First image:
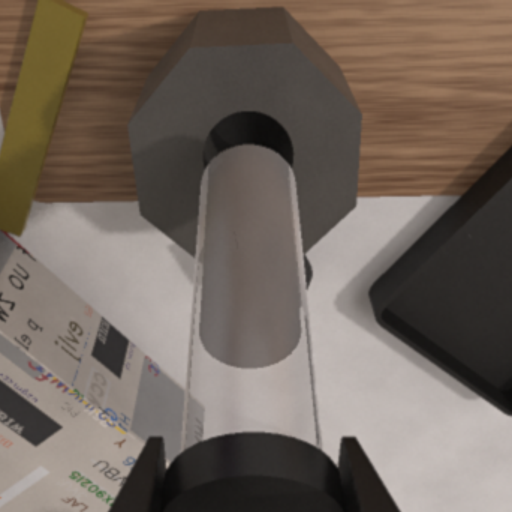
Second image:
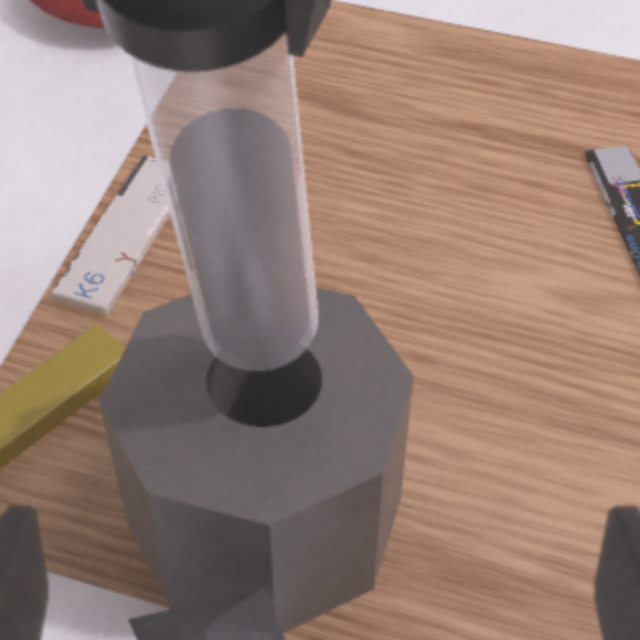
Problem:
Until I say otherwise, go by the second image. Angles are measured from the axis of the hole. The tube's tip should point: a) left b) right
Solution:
a
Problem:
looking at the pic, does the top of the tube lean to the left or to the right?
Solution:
left
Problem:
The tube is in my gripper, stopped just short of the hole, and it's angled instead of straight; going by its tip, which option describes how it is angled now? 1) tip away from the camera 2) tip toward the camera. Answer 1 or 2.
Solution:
1
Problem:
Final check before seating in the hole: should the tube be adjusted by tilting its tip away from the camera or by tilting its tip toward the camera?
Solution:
It should be adjusted by tilting its tip 9° toward the camera.
